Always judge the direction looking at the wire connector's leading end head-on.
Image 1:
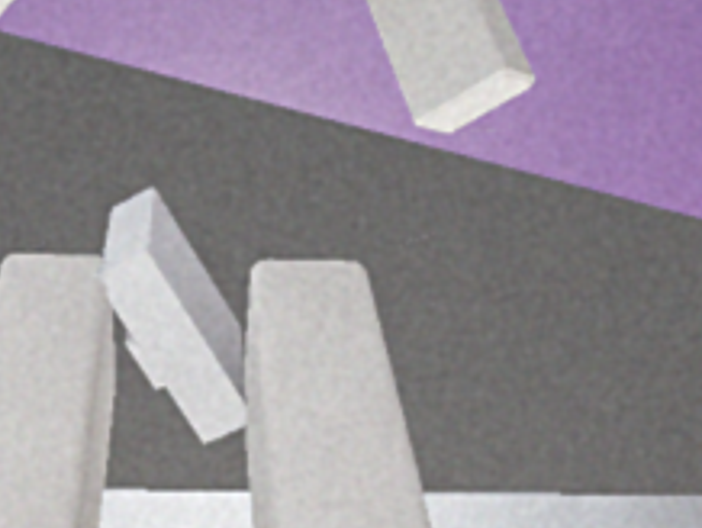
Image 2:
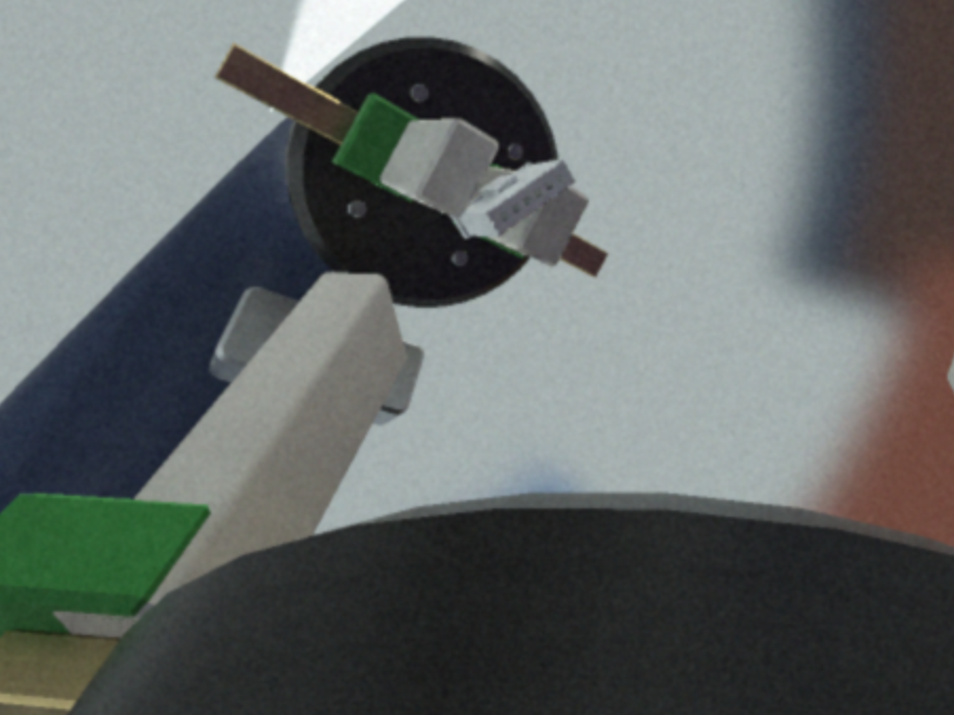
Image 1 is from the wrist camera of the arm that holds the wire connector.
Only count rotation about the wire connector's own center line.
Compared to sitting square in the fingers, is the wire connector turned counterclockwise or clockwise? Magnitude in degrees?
Clockwise, 30°
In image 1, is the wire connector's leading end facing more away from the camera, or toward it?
Away
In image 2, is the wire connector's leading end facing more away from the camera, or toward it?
Toward
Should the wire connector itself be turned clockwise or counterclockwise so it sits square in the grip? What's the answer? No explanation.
Counterclockwise
